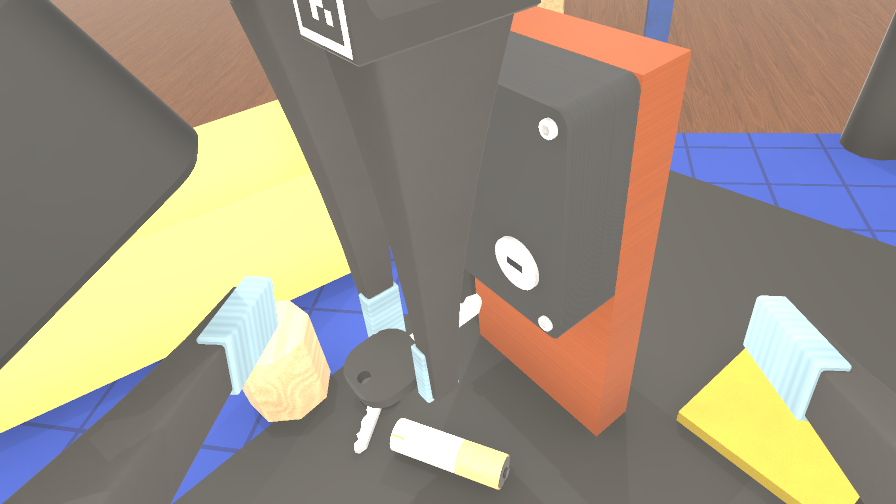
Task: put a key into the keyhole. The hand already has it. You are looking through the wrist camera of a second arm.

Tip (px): [479, 298]
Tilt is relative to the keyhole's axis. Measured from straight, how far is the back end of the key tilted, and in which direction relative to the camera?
8°, away from the camera
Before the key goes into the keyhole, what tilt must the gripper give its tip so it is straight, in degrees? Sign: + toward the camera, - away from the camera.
-8°
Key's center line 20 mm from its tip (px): [425, 337]
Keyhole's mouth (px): [514, 264]
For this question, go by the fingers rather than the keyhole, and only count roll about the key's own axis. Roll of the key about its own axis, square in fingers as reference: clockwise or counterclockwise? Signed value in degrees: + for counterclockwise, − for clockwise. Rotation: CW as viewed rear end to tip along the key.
0
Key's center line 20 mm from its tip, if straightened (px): [425, 333]
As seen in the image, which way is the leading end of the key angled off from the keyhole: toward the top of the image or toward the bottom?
top
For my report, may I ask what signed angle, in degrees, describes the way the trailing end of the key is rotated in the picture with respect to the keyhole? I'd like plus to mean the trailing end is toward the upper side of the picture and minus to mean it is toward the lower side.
-3°
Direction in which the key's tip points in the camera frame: [0.79, -0.54, 0.27]
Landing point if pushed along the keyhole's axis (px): [519, 272]
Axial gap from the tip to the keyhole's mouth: 16.3 mm
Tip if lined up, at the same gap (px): [474, 290]
